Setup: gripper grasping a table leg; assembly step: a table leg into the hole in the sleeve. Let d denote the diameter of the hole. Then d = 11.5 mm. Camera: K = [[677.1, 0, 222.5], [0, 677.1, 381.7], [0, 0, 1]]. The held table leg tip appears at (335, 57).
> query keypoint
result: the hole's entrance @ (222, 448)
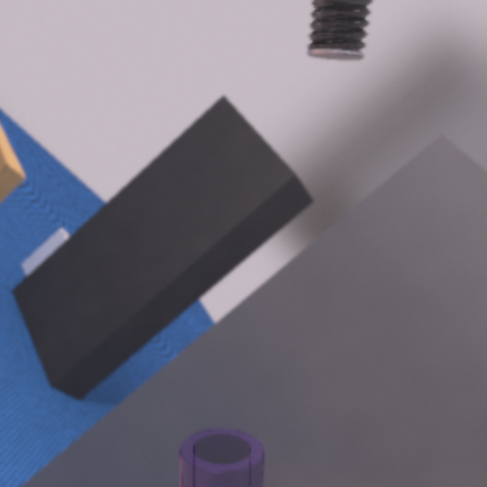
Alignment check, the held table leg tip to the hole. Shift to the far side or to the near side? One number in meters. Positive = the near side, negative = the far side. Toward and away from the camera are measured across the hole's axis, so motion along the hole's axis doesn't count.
0.012
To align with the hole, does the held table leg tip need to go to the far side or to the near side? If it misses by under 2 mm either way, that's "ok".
near side
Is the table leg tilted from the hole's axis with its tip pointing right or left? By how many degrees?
left, 3°
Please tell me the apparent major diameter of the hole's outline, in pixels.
58 px
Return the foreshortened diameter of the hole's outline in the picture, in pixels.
30 px
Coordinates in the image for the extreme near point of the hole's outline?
(219, 464)
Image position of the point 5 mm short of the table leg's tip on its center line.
(339, 23)
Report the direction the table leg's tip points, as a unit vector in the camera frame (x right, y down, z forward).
[-0.07, 0.93, 0.36]
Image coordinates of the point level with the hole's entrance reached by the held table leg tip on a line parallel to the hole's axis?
(305, 424)
